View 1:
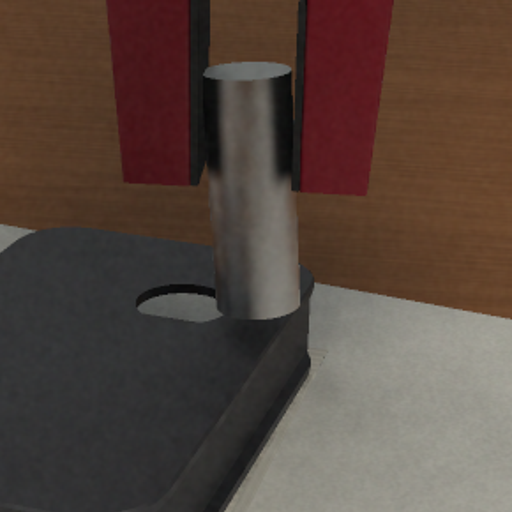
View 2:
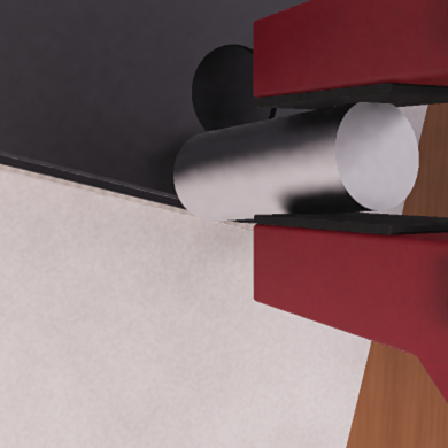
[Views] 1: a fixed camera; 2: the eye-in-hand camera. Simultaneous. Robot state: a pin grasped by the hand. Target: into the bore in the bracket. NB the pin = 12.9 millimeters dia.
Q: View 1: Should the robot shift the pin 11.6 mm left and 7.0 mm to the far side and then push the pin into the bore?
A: Not yet. Swing the pin's tail end 4° right and 4° to the near side, pivoting on its tip. Then make that move, and guide it straight in.
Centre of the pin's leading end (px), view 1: (258, 304)
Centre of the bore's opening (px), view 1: (183, 303)
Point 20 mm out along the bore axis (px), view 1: (183, 181)
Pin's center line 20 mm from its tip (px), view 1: (251, 176)
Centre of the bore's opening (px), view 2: (236, 94)
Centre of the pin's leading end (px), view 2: (212, 176)
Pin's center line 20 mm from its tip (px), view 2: (297, 165)
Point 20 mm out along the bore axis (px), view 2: (313, 84)
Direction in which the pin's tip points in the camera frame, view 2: [-0.58, 0.08, 0.81]
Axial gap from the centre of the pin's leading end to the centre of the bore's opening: 3.2 mm
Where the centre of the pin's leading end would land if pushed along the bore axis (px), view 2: (201, 176)
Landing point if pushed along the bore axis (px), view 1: (257, 323)
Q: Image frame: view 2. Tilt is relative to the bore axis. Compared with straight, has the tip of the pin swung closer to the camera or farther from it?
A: closer
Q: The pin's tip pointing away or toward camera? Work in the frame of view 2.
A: toward
